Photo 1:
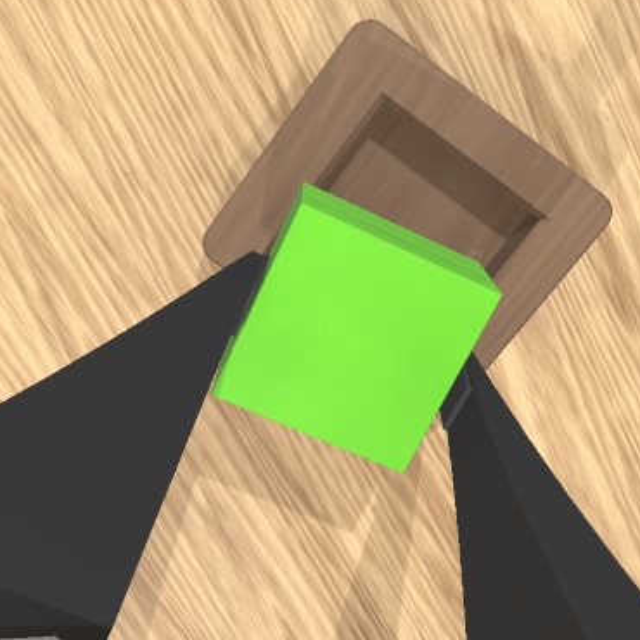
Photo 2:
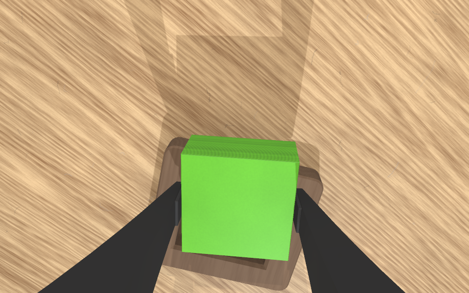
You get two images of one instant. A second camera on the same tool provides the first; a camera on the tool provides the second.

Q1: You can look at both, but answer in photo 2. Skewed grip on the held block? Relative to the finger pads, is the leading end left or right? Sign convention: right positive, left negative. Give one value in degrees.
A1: 2

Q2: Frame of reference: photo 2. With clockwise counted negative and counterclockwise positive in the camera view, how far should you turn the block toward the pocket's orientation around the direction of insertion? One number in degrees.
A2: -11°

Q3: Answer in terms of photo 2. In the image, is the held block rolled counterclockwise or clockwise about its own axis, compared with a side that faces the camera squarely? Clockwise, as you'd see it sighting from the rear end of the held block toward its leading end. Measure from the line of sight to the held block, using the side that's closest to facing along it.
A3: Counterclockwise

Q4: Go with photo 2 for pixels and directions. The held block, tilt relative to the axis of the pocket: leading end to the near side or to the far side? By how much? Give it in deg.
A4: 0°

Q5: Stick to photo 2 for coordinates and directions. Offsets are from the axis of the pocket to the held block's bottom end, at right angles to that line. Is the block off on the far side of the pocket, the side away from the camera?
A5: No

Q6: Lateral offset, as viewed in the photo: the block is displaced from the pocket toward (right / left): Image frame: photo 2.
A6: Right
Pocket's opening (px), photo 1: (402, 242)
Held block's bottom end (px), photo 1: (350, 306)
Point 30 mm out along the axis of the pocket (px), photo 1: (415, 276)
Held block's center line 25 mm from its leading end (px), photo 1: (354, 344)
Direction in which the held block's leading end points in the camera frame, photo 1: [-0.04, -0.24, 0.97]
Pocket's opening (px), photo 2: (229, 218)
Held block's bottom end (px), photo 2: (240, 184)
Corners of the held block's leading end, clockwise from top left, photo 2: (191, 134), (295, 141), (285, 230), (191, 222)
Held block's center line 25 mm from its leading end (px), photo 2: (237, 209)
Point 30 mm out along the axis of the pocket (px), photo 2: (225, 253)
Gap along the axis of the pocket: 1.0 mm
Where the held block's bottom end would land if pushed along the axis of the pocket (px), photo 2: (240, 183)
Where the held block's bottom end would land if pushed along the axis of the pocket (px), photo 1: (350, 305)
